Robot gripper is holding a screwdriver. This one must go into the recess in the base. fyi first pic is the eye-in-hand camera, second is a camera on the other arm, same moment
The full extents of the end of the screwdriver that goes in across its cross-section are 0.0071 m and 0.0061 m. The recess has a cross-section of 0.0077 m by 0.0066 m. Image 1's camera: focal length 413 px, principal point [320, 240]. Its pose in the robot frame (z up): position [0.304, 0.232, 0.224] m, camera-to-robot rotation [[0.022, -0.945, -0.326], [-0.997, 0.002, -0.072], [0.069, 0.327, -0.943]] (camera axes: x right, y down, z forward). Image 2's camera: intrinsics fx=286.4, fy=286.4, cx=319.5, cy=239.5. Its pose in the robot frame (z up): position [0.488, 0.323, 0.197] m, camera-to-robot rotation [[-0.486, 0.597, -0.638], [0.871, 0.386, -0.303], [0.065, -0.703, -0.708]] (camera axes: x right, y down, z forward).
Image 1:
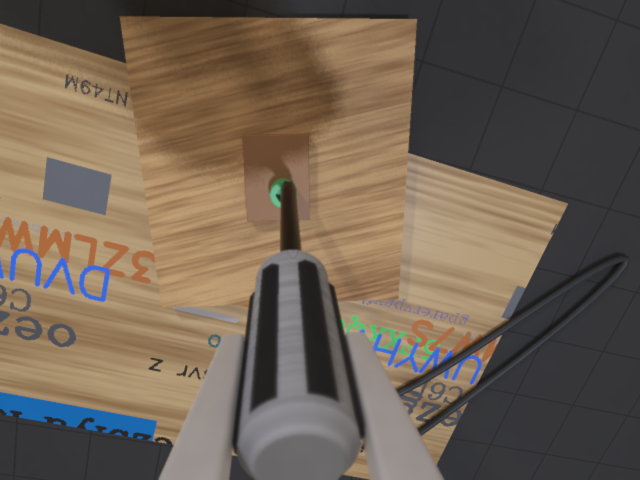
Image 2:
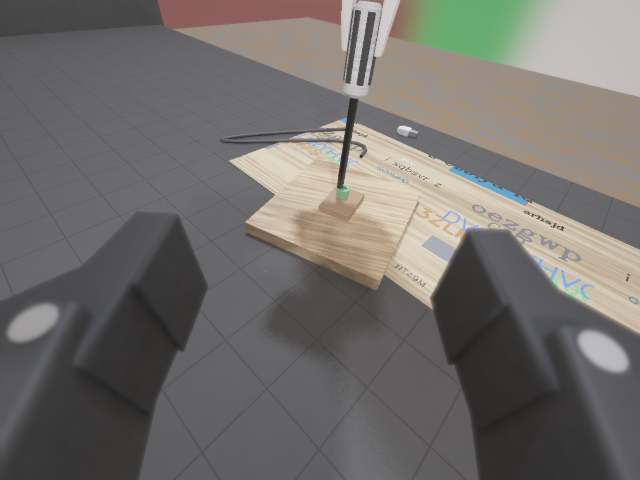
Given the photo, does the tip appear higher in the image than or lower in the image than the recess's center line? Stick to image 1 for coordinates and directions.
Higher
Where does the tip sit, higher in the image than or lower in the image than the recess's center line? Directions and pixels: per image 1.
Higher
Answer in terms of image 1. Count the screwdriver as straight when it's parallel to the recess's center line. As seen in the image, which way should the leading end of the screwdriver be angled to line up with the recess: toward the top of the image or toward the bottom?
bottom
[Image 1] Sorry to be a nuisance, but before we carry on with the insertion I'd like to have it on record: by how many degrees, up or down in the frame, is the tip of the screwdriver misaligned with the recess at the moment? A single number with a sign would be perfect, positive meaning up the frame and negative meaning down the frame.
+5.9°
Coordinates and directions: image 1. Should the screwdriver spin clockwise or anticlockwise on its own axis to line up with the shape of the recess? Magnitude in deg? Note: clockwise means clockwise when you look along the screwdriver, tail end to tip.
2.2° anticlockwise
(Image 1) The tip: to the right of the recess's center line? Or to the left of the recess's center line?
Right
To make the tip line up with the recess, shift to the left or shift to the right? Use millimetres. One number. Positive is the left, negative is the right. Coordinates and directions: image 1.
2.3
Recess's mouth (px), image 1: [283, 195]
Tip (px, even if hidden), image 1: [288, 187]
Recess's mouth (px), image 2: [343, 187]
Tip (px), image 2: [339, 187]
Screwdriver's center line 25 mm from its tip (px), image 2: [343, 164]
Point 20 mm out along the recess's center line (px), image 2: [346, 170]
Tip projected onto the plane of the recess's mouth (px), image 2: [339, 189]
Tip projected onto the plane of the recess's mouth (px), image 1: [288, 186]
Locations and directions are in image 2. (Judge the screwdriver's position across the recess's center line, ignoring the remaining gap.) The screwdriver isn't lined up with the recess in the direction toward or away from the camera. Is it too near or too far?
Too near
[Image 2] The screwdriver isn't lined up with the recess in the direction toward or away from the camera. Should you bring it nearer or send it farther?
Farther
